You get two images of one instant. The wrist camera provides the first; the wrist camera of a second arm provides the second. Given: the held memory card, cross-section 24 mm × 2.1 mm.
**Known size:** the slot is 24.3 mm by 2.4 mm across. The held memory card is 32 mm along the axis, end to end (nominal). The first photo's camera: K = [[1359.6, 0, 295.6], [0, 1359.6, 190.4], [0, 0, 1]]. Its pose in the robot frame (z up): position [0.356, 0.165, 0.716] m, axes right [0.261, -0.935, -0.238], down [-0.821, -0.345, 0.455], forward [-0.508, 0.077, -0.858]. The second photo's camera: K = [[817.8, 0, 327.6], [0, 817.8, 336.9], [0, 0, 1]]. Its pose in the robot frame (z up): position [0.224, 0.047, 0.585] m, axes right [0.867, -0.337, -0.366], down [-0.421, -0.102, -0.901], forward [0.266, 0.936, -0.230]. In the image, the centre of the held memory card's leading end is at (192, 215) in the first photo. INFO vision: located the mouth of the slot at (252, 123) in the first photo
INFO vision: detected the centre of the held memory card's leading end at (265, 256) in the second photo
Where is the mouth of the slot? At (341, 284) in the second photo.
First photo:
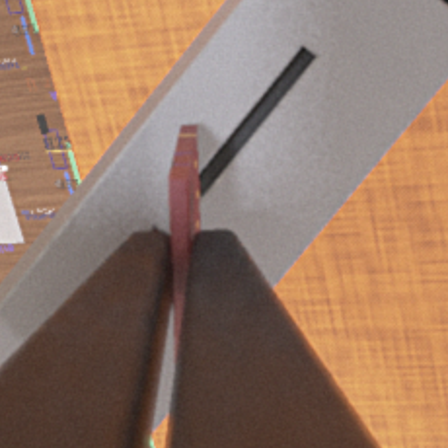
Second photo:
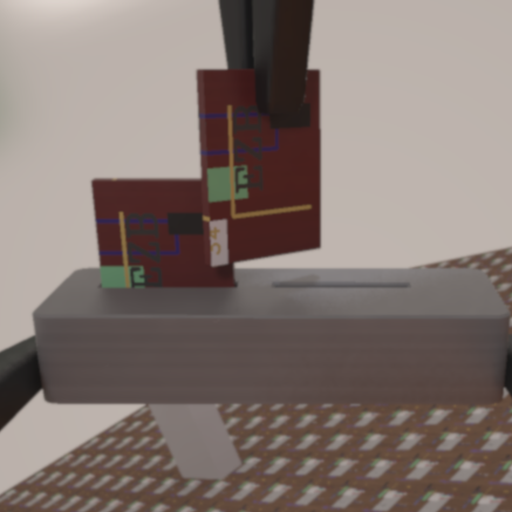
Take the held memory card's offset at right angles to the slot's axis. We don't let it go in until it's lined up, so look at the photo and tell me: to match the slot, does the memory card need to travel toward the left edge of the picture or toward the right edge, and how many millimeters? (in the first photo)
Toward the right edge, 8 mm
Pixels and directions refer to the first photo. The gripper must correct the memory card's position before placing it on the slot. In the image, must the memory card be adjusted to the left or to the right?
To the right
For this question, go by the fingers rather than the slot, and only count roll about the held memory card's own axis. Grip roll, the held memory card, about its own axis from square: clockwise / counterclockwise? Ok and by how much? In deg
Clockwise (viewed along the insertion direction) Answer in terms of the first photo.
0.0 deg
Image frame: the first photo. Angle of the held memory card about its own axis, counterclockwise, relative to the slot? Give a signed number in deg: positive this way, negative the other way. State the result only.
+39.9
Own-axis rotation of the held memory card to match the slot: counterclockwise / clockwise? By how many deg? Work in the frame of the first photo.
39.9 deg clockwise
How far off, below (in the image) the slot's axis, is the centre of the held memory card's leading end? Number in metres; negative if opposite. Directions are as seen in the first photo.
+0.011
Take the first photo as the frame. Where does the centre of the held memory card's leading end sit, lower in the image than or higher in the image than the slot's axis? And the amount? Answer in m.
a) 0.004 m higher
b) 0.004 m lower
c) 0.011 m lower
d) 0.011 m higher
c
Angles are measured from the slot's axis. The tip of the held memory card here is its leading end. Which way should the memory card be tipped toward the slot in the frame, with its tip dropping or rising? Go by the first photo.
rising
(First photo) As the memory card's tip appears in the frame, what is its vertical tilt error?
Tip tilted down
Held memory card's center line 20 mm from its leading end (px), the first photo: (186, 257)
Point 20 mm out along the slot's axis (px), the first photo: (261, 159)
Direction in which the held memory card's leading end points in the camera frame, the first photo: [-0.04, -0.23, 0.97]
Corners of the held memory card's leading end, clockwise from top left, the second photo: (205, 265), (314, 247), (321, 248), (211, 267)
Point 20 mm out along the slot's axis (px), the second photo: (341, 174)
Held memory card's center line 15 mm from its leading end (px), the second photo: (263, 171)
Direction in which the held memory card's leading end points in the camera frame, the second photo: [0.00, 0.95, 0.31]
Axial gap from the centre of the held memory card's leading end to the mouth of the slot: 0.005 m
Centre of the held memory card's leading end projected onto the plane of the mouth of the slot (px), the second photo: (266, 285)
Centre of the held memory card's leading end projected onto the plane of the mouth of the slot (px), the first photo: (191, 203)
